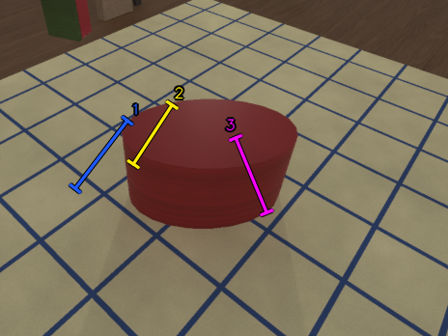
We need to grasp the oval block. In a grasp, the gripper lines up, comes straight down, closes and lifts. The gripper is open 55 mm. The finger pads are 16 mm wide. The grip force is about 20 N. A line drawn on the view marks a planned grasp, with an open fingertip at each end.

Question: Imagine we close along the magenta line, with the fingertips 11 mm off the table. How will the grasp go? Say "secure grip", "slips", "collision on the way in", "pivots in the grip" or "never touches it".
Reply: secure grip
